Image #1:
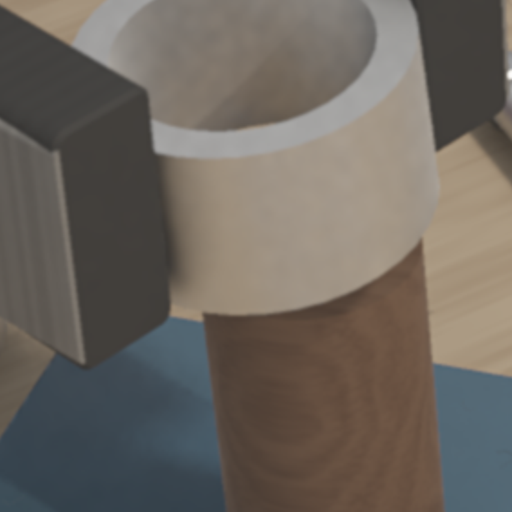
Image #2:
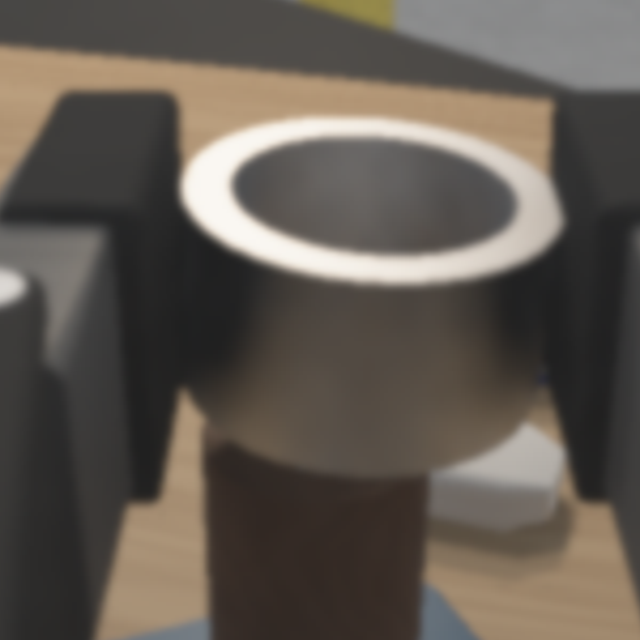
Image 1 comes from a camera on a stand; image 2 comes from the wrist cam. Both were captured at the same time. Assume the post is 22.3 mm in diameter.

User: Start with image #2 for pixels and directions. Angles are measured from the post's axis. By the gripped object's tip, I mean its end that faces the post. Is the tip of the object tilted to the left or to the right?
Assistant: The tip is tilted to the left.

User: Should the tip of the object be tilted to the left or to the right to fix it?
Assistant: The tip should be tilted to the right.

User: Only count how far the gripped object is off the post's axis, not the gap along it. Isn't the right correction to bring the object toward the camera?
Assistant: No

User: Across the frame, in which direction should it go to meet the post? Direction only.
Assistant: left
